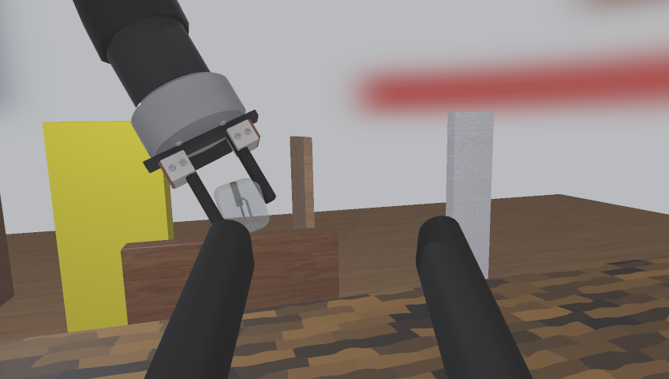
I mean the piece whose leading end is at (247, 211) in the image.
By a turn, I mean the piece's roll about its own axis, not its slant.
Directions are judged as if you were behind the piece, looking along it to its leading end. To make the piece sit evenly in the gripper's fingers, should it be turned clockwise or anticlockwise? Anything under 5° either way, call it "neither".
clockwise
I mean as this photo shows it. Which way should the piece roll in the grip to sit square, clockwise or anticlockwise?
anticlockwise
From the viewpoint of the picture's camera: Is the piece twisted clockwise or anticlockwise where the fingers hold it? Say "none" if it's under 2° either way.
clockwise
